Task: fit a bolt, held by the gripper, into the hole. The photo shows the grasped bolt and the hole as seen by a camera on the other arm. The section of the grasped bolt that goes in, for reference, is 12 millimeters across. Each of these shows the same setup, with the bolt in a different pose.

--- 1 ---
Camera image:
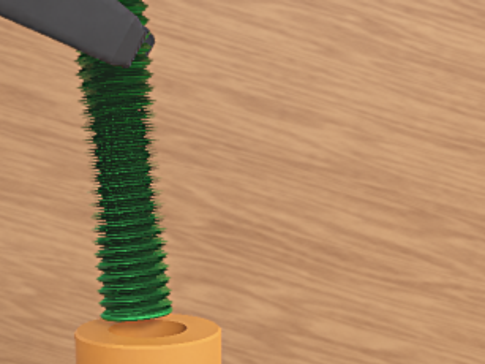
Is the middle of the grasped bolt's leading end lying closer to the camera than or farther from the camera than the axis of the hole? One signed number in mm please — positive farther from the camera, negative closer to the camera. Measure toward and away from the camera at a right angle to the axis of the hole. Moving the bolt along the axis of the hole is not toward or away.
+1.7
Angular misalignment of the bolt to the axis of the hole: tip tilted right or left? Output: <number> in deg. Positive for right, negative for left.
+4
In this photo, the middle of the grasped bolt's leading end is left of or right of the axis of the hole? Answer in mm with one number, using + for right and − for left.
-1.7
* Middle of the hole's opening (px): [147, 328]
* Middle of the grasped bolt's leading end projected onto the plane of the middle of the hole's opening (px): [137, 326]
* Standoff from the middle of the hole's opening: 1.7 mm

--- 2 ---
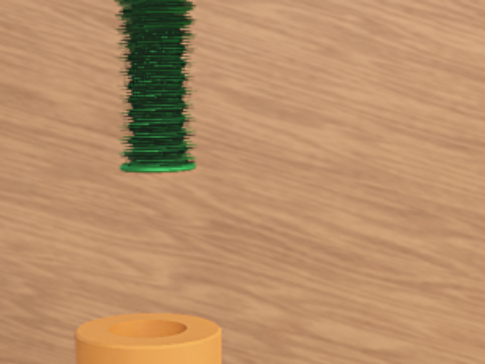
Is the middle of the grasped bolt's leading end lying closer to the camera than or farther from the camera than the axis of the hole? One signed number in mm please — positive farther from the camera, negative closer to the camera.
-0.1
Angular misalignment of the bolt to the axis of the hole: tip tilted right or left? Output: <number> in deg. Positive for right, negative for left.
0
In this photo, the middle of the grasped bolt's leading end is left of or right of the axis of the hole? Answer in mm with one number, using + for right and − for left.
+2.0
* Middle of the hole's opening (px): [147, 328]
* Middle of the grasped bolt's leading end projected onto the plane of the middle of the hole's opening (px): [160, 328]
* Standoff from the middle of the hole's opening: 24.3 mm

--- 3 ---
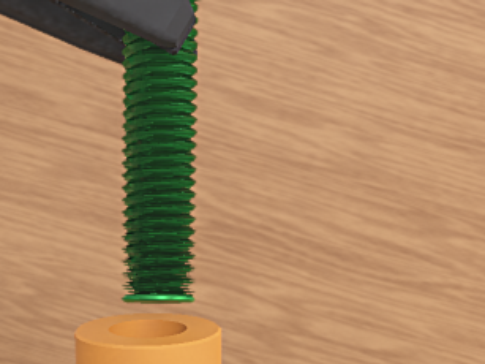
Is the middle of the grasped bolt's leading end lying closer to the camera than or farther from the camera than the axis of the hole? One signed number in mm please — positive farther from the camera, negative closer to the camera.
+2.0
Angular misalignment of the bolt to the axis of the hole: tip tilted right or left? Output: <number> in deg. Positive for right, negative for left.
-1
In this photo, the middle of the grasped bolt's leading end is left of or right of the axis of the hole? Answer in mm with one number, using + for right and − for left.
+1.7
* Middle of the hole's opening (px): [147, 328]
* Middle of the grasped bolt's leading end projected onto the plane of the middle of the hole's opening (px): [158, 325]
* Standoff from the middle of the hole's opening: 3.7 mm

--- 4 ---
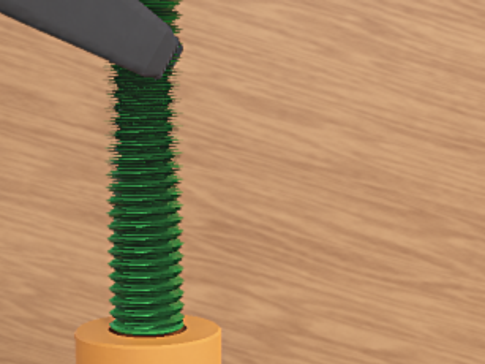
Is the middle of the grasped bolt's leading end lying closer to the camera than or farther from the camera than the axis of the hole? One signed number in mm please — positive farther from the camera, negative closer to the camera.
+0.1
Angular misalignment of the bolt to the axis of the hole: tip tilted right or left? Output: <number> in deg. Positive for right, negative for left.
0
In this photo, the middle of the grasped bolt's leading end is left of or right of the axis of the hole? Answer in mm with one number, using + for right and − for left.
-0.1
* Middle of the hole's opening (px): [147, 328]
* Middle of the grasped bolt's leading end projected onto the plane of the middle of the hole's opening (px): [147, 328]
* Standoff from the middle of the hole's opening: 0.2 mm

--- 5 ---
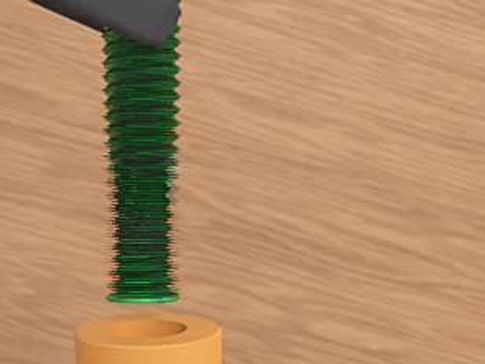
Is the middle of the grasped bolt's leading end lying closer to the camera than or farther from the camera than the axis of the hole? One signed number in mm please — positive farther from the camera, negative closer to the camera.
-1.4
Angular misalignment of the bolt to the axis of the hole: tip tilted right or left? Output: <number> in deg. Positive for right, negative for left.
-1
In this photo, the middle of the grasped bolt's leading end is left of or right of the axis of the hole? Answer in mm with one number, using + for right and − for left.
-0.7
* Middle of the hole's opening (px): [147, 328]
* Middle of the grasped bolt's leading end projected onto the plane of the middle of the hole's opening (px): [143, 330]
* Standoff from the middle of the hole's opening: 4.7 mm

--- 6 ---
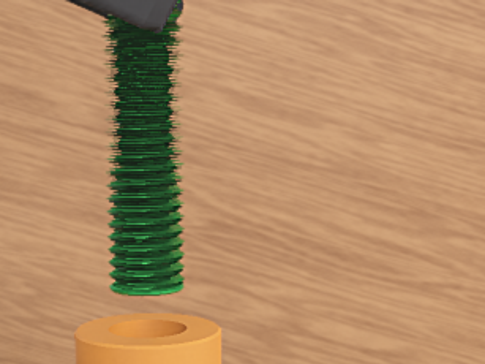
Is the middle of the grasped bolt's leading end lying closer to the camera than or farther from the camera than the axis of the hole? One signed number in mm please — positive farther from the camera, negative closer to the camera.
0.0
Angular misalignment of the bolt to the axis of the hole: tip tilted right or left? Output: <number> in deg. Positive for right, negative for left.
0
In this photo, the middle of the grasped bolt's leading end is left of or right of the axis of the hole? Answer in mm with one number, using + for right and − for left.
0.0
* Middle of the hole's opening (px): [147, 328]
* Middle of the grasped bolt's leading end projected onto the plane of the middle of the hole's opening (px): [147, 328]
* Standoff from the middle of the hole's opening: 6.2 mm

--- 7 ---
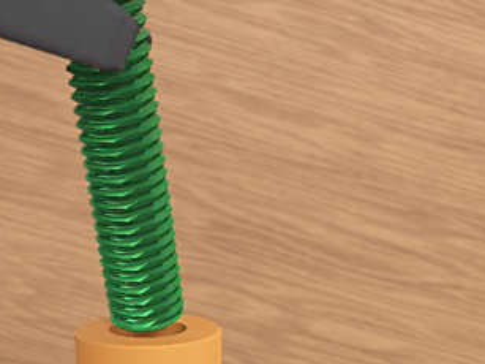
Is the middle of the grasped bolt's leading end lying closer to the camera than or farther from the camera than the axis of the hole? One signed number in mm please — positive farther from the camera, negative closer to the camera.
0.0
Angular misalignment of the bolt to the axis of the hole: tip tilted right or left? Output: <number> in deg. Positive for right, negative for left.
+7
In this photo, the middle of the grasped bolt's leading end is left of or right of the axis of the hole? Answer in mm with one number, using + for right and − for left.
0.0
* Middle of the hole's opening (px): [147, 328]
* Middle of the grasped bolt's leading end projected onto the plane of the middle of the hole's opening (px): [147, 328]
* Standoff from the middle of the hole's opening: 2.2 mm

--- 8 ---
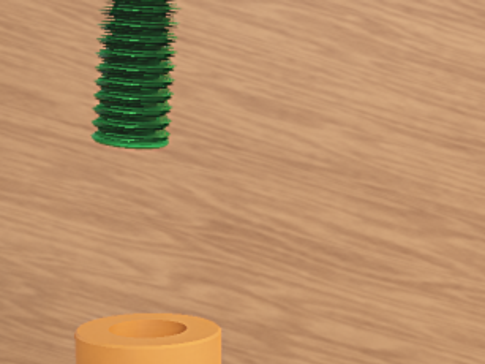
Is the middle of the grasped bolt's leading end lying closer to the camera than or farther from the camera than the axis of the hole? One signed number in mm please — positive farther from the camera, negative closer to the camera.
-0.2
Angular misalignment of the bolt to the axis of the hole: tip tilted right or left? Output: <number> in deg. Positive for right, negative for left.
-6
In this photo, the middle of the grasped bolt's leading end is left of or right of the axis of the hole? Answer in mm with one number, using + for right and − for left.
-2.1
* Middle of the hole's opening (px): [147, 328]
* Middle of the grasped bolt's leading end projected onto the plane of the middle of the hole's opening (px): [134, 328]
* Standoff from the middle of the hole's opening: 28.4 mm
